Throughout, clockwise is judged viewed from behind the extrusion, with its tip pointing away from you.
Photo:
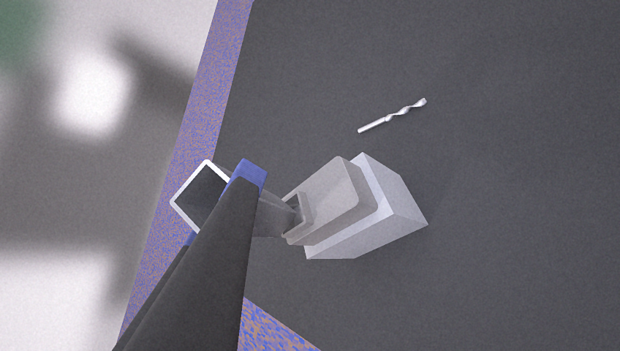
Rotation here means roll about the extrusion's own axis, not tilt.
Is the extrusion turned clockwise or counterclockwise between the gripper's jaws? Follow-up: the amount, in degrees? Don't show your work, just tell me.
counterclockwise, 22°
